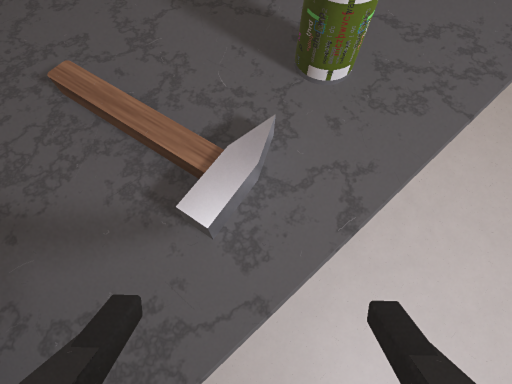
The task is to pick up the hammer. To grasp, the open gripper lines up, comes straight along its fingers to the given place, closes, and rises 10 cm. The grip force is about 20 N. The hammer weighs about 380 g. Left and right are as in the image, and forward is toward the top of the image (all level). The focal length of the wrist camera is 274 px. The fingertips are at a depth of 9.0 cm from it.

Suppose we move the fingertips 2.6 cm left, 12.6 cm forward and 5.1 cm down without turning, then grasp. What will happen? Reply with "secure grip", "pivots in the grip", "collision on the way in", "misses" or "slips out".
misses

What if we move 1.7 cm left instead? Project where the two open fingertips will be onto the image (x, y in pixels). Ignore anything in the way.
(91, 305) and (316, 311)

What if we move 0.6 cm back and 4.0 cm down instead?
(172, 324) and (336, 328)
